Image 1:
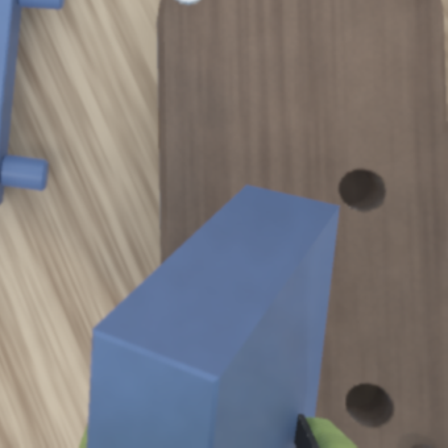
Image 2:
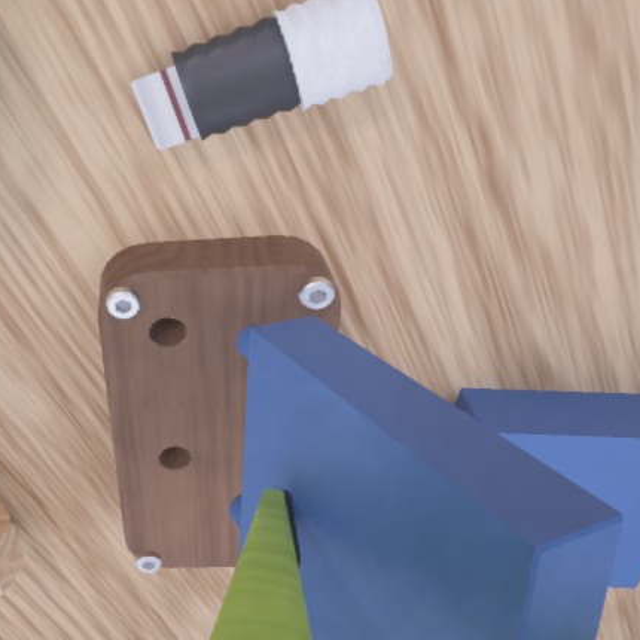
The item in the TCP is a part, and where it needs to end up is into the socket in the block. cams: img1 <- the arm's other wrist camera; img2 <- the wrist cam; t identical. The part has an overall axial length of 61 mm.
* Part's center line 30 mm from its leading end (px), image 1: (232, 424)
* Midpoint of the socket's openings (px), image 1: (365, 297)
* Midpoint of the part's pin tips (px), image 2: (244, 425)
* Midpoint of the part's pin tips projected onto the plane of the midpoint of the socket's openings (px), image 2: (237, 385)
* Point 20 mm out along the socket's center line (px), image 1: (404, 331)
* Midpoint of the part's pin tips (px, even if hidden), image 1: (291, 328)
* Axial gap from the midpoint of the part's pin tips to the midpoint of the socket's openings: 10.4 mm
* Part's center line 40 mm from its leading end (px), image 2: (399, 583)
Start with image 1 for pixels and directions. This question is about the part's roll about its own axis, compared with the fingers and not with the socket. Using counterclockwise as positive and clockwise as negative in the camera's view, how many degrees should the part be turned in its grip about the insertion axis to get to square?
-4°
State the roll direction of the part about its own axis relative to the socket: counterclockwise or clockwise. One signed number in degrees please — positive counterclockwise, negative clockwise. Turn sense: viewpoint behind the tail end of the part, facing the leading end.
-7
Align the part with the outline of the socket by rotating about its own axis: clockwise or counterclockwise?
Counterclockwise
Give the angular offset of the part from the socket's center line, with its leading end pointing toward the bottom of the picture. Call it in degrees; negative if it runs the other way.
-11
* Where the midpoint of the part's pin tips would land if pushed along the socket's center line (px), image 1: (280, 310)
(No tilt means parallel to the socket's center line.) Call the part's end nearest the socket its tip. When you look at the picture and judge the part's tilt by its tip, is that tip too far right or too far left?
The tip is too far right.
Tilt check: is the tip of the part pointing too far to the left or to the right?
right
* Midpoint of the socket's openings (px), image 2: (171, 399)
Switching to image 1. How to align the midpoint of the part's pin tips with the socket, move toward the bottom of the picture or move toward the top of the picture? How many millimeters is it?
Up, 3.4 mm
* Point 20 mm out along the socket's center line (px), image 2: (177, 481)
